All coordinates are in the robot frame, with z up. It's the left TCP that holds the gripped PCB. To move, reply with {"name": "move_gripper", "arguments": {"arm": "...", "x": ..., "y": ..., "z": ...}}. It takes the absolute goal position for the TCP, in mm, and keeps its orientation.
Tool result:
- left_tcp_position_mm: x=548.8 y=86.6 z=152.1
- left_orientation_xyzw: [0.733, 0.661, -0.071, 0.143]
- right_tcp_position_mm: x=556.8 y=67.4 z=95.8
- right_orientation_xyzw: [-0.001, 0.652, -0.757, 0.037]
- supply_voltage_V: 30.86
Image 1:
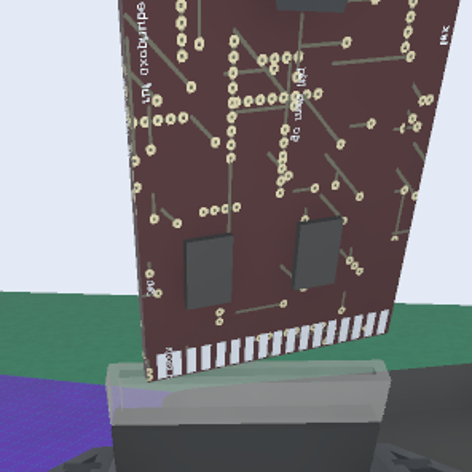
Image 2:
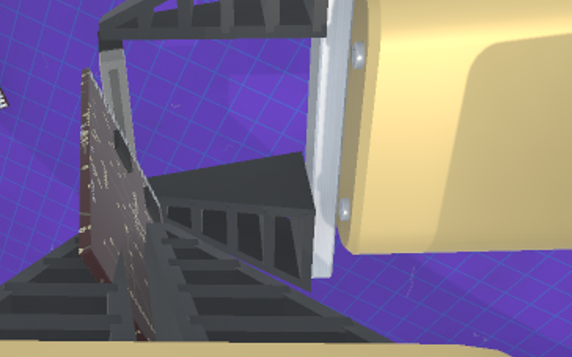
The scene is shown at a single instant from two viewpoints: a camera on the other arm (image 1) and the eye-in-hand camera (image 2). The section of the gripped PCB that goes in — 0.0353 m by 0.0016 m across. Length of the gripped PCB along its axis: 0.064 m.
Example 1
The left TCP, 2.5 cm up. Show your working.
Now at x=548.8 y=86.6 z=152.1
Move by x=0.0 y=0.0 z=25.0
x: 548.8 + 0.0 = 548.8
y: 86.6 + 0.0 = 86.6
z: 152.1 + 25.0 = 177.1
Answer: {"name": "move_gripper", "arguments": {"arm": "left", "x": 548.8, "y": 86.6, "z": 177.1}}
